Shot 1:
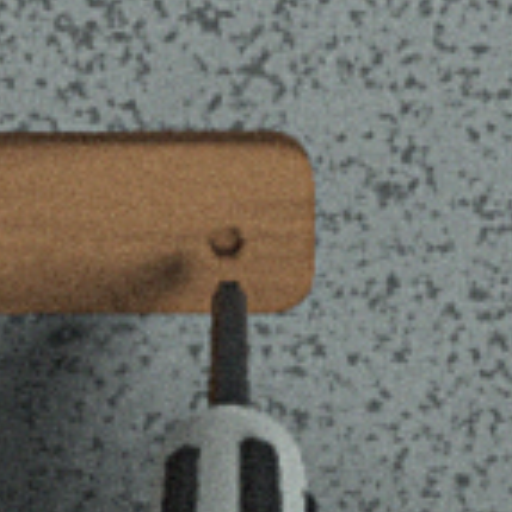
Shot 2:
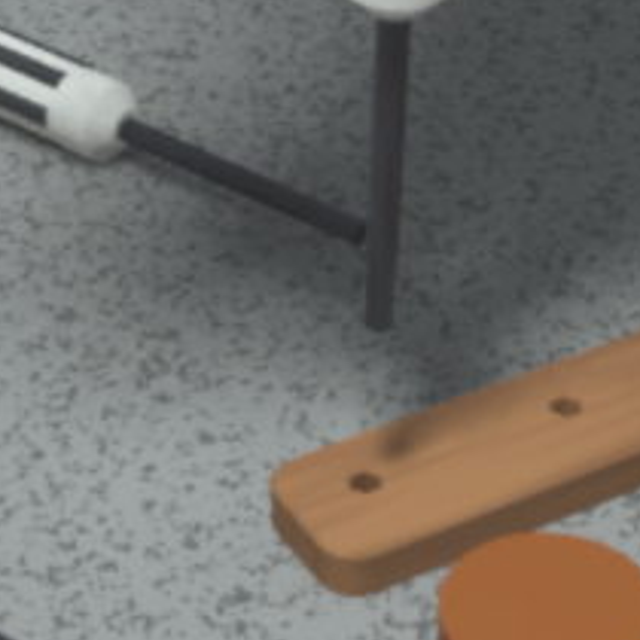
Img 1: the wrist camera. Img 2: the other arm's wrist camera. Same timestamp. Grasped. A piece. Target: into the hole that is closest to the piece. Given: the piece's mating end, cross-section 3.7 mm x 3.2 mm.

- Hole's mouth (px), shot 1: x=226, y=244
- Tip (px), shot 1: x=229, y=296
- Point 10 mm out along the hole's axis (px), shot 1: x=226, y=272
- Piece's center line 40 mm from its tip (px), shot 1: x=229, y=451
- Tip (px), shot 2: x=378, y=324
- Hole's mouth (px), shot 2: x=365, y=480
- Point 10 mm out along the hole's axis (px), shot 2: x=365, y=415
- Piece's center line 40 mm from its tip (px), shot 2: x=393, y=28
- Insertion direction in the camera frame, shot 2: [-0.01, 0.80, 0.60]
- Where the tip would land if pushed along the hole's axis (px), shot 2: x=376, y=492
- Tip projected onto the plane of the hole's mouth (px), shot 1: x=226, y=221
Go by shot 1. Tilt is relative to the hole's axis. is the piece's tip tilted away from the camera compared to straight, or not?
yes
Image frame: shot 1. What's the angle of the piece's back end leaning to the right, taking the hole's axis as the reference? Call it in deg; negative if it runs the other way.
-1
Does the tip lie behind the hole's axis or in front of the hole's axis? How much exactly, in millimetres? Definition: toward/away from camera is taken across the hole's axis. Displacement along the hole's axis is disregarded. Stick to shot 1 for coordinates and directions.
In front, 2.7 mm
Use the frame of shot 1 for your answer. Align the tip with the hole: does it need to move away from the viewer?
Yes
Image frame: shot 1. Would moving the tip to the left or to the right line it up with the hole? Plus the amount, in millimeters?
Left, 0.1 mm
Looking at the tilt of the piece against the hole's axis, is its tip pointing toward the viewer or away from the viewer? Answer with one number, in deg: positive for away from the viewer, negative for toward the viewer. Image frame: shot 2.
1
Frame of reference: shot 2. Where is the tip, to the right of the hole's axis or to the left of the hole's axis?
Right
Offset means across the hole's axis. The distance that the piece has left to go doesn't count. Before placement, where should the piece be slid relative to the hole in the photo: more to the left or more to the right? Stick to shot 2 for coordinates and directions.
It should be slid more to the left.
